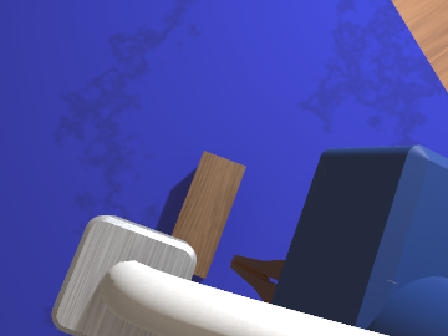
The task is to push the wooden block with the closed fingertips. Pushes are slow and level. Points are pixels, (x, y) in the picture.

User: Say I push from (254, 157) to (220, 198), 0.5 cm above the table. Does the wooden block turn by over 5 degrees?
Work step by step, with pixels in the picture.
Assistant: In the picture, it goes mostly down.
The center of mass is at (205, 214).
The push's line passes through the center of mass.
Pushing down, through the center of mass, slides it with almost no turn.
Answer: No.
